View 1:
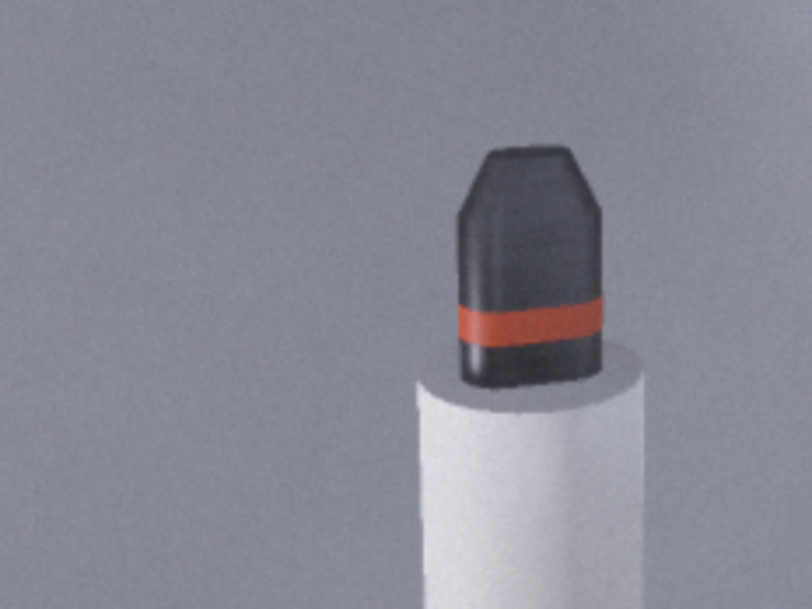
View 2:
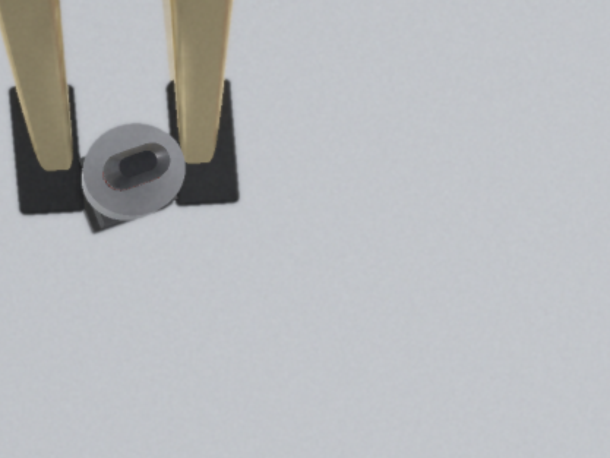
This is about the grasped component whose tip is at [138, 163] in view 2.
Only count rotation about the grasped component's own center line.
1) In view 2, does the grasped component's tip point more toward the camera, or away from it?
Toward
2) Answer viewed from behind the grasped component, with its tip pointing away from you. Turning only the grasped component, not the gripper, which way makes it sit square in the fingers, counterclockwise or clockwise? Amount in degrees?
Counterclockwise, 17 deg
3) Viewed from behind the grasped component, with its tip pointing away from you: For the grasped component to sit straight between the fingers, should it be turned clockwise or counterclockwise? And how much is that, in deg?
Counterclockwise, 17 deg
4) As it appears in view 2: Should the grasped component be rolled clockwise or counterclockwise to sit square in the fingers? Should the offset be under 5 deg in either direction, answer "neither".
Clockwise
